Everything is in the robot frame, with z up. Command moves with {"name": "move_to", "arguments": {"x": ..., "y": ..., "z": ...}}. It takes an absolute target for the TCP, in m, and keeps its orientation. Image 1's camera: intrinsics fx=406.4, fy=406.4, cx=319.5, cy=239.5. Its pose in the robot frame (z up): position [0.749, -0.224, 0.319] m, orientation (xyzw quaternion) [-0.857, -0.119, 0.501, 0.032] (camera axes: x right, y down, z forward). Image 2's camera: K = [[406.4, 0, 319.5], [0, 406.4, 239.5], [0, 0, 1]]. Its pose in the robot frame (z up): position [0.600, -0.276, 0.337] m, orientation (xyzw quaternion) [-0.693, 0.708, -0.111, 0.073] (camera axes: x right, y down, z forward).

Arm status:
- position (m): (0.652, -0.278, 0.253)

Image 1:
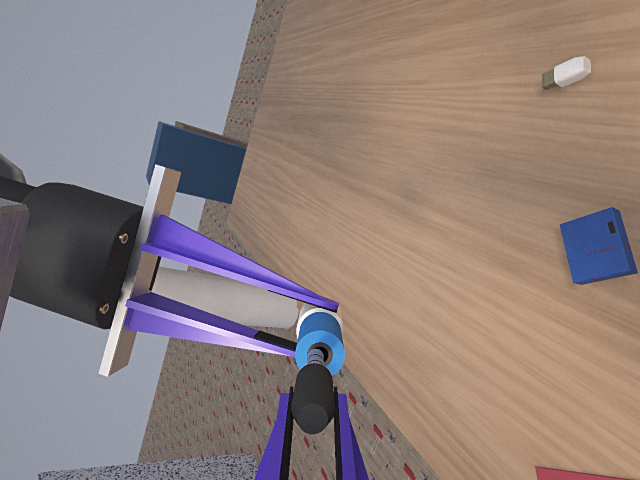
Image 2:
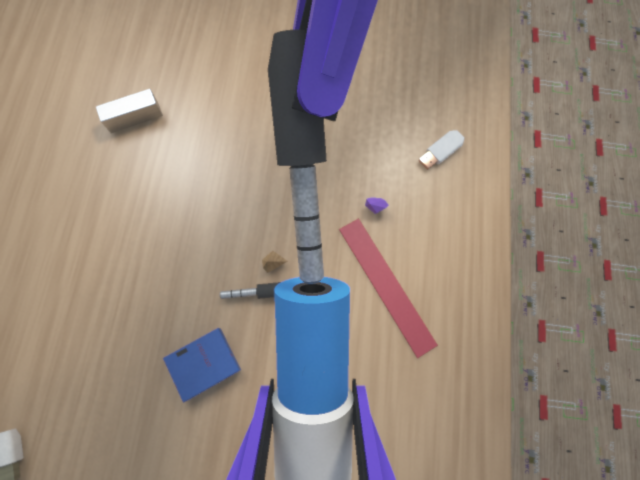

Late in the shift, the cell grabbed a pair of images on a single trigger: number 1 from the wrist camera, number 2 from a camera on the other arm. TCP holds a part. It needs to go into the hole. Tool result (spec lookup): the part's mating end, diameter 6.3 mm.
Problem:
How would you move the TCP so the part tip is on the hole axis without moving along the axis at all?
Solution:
{"name": "move_to", "arguments": {"x": 0.653, "y": -0.278, "z": 0.251}}

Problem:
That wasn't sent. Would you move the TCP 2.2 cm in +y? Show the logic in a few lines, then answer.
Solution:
Now at (0.652, -0.278, 0.253)
Move by (0.000, 0.022, 0.000)
x: 0.652 + 0.000 = 0.652
y: -0.278 + 0.022 = -0.256
z: 0.253 + 0.000 = 0.253
So: {"name": "move_to", "arguments": {"x": 0.652, "y": -0.256, "z": 0.253}}
